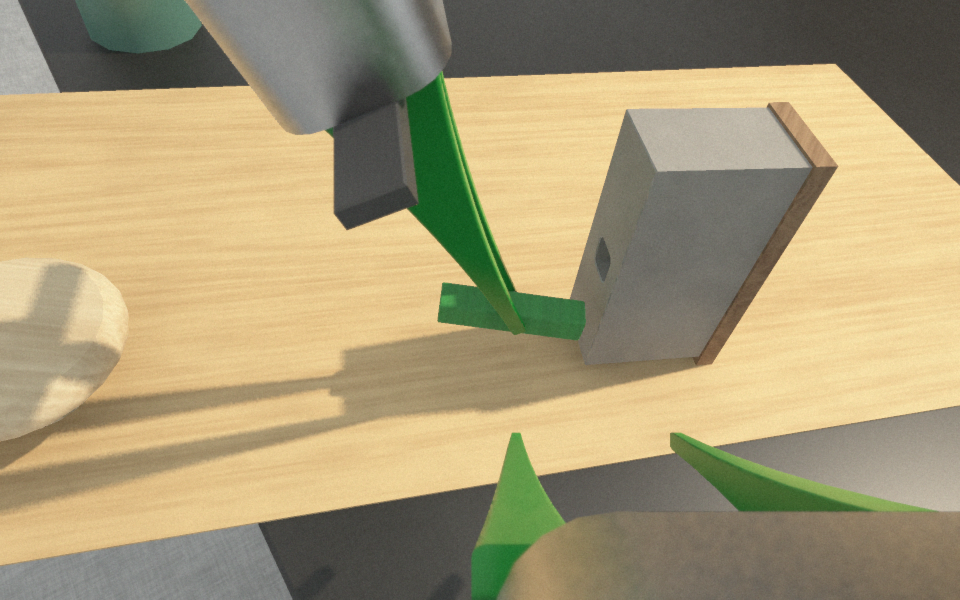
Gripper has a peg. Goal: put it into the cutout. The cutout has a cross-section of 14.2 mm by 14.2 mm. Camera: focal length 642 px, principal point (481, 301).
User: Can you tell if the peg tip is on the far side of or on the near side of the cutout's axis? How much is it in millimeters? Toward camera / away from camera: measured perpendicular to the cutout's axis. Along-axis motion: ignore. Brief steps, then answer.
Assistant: Tip at (581, 321), cutout at (602, 259)
Gap along the axis ≈ 9.3 mm
Pushed straight in, it lands at (604, 319)
Its miss has a component of 1.2 px to the far side
Scale that way ≈ 0.88 px/mm
Offset = 1.2 / 0.88 = 1.4 mm
Answer: far side, 1.4 mm

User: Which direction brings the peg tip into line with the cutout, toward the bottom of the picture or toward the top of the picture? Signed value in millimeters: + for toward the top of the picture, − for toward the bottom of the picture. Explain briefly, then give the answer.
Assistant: Tip at (581, 321), cutout at (602, 259)
Gap along the axis ≈ 9.3 mm
Pushed straight in, it lands at (604, 319)
Its miss has a component of 60.0 px toward the bottom of the picture
Scale that way ≈ 2.54 px/mm
Offset = 60.0 / 2.54 = 23.6 mm
Answer: 23.6

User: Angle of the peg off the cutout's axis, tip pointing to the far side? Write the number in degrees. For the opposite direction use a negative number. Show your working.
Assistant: If it were straight, the peg would be seen about 72° from end-on
It's seen about 77° from end-on
Its rear end leans 77 - 72 = 5° to the far side, so its tip points to the near side
Answer: -5

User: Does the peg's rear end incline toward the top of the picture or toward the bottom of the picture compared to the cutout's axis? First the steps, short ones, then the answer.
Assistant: Tip at (581, 321)
50 mm back along its center line: (455, 304)
If it were straight, that would be at (455, 329)
The difference has a component of 24.5 px toward the top of the picture
At about 2.6 px/mm, that's 24.5 / 2.6 = 9.4 mm
Its rear end leans asin(9.4 / 50) = 11° that way, so its tip points toward the bottom of the picture
Answer: up

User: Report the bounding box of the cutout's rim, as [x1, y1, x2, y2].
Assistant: [593, 234, 611, 285]

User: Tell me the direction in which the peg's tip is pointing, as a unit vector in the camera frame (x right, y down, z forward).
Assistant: [0.99, 0.13, 0.06]

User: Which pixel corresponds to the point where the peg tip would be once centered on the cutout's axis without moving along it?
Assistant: (579, 260)
